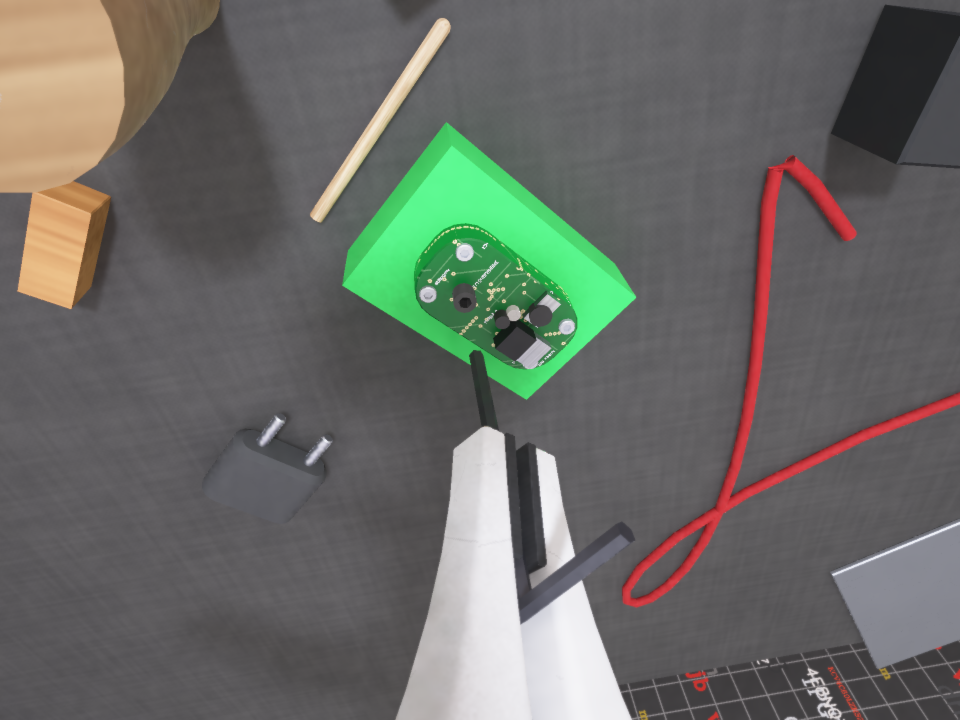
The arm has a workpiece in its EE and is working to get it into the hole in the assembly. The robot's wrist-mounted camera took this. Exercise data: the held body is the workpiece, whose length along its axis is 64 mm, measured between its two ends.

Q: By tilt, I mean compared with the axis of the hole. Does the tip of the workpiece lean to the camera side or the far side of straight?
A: It leans to the camera side, by 3°.
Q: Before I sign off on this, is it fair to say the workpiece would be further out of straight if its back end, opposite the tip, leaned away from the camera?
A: Yes
